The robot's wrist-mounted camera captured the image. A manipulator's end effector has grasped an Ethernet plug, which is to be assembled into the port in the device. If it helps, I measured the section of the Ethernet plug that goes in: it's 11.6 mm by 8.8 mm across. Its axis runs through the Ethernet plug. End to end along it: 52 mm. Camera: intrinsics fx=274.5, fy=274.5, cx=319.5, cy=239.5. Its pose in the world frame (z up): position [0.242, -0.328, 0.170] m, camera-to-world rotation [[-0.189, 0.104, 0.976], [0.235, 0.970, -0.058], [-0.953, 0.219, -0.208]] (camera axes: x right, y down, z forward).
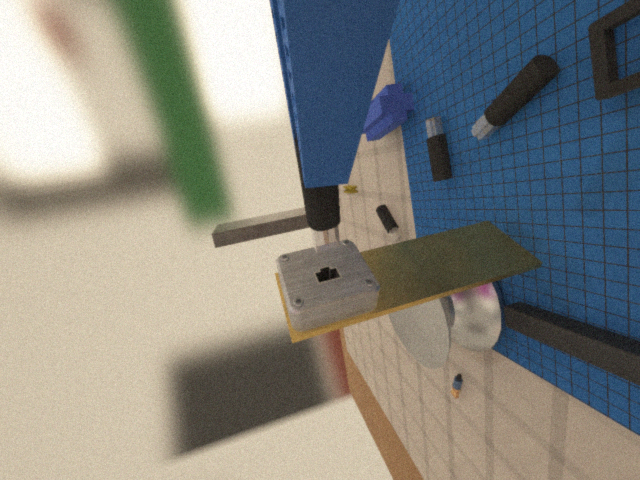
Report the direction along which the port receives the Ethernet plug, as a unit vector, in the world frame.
[0.72, 0.70, 0.00]

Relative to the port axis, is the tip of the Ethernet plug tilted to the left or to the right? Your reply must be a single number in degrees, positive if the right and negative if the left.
4.0

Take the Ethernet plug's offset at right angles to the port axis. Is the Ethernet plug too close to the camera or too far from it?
Too close

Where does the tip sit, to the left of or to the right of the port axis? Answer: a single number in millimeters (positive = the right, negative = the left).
-0.4

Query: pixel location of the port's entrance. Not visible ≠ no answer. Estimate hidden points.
[327, 275]

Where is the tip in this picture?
[326, 245]

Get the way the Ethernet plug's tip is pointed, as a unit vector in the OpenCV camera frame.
[0.10, 0.74, 0.66]

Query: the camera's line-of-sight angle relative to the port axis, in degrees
41.4 degrees

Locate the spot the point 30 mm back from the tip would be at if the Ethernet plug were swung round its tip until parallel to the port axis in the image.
[325, 191]

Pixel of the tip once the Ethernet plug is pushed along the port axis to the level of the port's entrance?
[326, 277]

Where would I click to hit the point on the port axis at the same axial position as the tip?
[327, 242]
